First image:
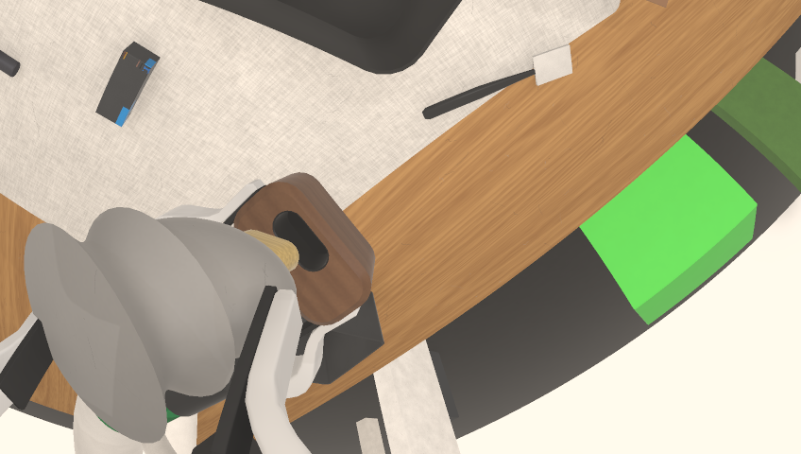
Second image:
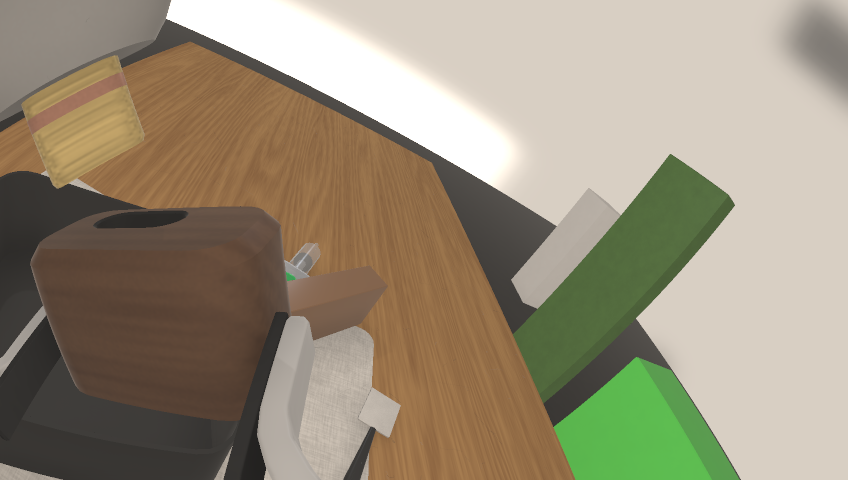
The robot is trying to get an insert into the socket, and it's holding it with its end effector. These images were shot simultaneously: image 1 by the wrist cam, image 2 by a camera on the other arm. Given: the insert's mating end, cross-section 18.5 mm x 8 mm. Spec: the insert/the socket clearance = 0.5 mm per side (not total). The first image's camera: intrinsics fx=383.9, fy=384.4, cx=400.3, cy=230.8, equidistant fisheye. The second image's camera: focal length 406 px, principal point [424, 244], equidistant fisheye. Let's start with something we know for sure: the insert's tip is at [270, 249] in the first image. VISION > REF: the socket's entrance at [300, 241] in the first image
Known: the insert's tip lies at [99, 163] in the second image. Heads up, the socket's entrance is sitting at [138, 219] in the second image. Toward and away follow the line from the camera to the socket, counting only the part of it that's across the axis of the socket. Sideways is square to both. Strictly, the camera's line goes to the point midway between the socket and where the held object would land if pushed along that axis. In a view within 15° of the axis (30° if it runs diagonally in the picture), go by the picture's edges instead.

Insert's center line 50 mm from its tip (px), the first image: [110, 319]
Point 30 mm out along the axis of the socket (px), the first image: [268, 281]
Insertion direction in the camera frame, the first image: [-0.02, -0.26, 0.97]
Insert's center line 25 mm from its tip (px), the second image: [53, 26]
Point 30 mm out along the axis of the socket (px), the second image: [124, 45]
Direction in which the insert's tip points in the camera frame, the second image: [0.19, 0.83, 0.52]
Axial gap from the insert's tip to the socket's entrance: 10.9 mm
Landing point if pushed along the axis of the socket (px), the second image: [109, 225]
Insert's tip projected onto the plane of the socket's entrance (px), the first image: [282, 237]

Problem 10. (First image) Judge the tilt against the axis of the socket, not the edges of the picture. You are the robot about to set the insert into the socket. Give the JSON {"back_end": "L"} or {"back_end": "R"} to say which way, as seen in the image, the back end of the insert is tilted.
{"back_end": "L"}

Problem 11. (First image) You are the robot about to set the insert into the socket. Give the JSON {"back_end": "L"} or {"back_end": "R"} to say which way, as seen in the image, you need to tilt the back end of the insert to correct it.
{"back_end": "R"}

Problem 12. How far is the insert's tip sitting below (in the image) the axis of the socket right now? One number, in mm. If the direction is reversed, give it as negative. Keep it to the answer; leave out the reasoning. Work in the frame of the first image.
-1.2

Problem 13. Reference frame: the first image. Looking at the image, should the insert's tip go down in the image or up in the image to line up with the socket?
Down

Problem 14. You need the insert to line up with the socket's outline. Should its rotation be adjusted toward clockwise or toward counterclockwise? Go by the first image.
It should be adjusted toward clockwise.

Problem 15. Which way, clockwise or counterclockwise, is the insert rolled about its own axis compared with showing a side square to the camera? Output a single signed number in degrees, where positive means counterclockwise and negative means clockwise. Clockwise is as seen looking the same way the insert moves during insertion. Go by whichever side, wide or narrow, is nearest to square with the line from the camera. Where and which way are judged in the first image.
-35

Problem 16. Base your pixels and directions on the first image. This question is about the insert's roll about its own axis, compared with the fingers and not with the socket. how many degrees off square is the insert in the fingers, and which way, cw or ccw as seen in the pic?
12° cw

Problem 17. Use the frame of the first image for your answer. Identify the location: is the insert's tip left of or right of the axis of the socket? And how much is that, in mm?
Left, 5.4 mm

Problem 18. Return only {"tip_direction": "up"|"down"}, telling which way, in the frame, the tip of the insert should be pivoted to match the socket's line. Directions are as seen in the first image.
{"tip_direction": "up"}

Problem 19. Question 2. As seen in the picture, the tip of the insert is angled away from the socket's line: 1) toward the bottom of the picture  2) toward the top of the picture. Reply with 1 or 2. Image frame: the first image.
1

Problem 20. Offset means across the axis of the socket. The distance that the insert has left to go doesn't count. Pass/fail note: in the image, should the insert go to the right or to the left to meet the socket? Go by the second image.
To the right

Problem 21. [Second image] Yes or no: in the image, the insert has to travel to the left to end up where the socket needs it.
No
